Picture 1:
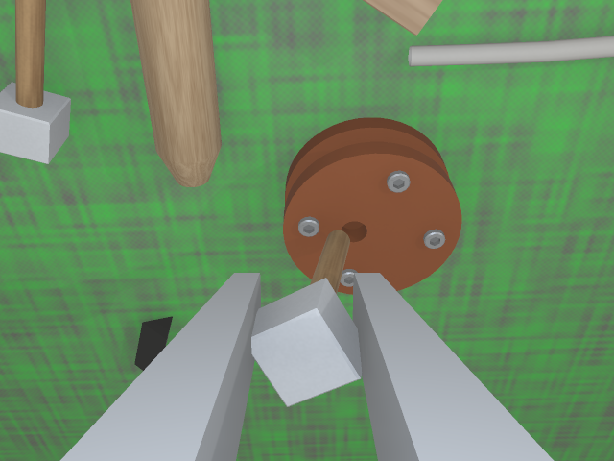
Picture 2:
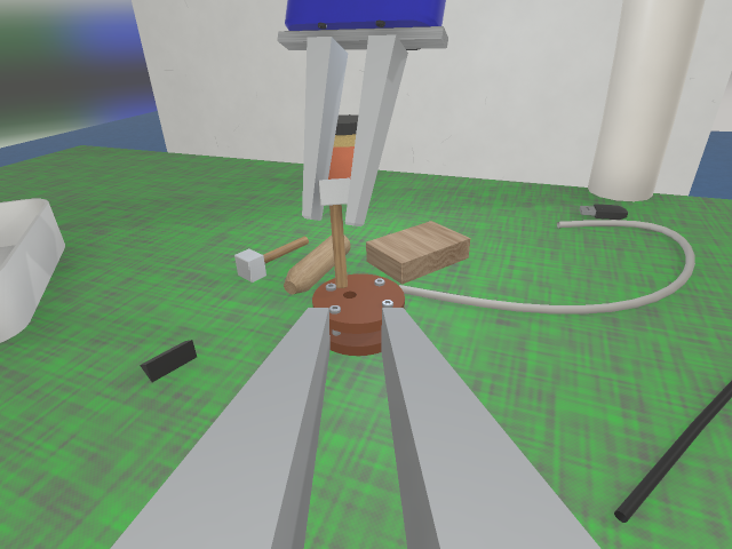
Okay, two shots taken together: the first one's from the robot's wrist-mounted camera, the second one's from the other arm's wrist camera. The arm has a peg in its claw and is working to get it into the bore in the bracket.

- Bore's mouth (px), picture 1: x=353, y=231
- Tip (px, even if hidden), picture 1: x=338, y=240
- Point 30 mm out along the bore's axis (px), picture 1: x=361, y=301
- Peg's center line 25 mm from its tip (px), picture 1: x=327, y=277
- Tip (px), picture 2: x=342, y=287
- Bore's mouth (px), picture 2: x=349, y=294
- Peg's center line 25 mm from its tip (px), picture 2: x=338, y=245
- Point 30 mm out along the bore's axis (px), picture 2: x=347, y=249
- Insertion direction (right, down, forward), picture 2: [0.03, 0.87, 0.49]
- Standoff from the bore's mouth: 4.3 mm
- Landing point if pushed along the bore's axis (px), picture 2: x=342, y=293
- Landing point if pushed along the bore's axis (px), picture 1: x=337, y=231
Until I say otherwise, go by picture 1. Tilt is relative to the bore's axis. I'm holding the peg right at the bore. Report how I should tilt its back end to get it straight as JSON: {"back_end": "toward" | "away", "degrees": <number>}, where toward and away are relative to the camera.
{"back_end": "away", "degrees": 17.2}
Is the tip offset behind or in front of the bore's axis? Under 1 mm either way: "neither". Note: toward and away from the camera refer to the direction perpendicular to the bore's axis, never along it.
neither
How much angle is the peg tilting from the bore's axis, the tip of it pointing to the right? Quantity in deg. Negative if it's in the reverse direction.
7.9
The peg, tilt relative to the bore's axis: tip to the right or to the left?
Right
